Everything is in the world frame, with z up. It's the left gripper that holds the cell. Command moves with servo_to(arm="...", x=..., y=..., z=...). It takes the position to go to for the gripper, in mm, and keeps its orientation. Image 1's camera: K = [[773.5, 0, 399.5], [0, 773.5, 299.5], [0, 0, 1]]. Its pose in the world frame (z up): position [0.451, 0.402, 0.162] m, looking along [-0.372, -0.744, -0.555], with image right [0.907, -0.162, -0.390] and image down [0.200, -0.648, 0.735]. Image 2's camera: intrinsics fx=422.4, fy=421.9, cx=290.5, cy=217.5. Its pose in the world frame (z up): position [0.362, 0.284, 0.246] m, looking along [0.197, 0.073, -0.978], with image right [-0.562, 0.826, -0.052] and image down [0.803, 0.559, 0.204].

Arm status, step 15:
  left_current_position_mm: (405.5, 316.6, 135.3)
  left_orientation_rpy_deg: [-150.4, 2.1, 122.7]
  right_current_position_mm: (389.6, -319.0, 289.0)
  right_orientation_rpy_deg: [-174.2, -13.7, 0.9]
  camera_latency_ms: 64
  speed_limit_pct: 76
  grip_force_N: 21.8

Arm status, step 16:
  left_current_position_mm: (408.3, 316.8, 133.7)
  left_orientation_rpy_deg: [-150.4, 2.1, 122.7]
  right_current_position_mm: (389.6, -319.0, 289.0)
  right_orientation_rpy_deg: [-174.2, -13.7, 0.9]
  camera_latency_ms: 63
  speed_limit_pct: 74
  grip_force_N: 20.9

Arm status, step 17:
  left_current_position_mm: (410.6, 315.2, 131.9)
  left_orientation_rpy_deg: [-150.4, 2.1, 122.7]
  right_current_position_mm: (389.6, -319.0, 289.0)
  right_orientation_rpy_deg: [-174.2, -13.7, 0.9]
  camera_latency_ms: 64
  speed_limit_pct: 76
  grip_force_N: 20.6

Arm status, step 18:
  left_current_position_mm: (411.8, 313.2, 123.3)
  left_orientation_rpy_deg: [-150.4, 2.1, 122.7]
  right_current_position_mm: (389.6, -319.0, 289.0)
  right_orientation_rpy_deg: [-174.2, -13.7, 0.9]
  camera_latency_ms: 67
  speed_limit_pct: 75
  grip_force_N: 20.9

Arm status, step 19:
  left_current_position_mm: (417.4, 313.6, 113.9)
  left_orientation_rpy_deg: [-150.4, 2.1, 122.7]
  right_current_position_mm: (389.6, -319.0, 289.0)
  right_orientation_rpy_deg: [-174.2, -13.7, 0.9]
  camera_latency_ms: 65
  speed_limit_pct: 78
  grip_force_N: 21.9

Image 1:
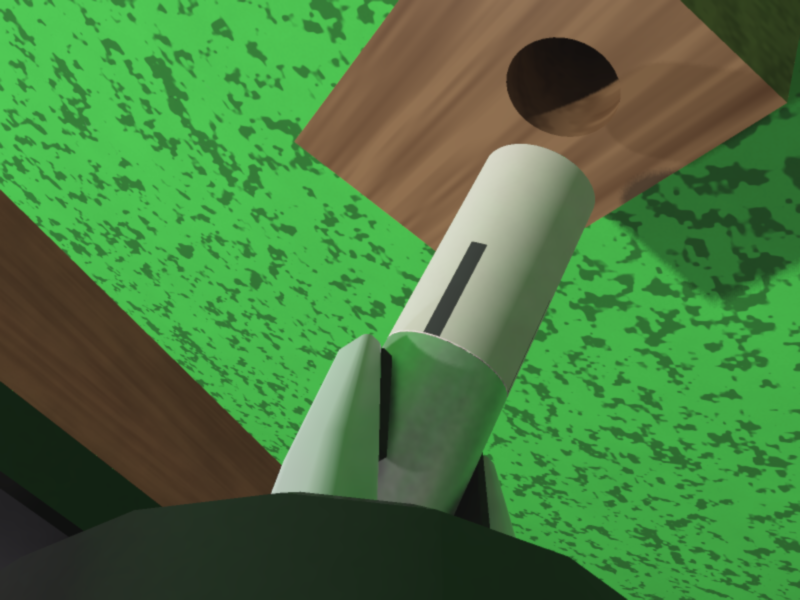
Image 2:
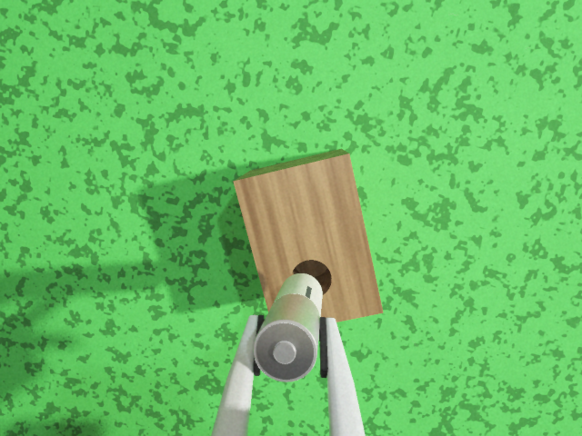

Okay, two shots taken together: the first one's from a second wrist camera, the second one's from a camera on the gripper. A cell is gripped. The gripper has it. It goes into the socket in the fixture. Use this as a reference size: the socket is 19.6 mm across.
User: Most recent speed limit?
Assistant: 78%
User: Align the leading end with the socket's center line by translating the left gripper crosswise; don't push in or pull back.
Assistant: servo_to(arm="left", x=415.5, y=317.4, z=113.9)
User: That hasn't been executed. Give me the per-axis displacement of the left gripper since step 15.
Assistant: (11.9, -3.0, -21.4)
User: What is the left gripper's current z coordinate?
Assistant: 113.9 mm
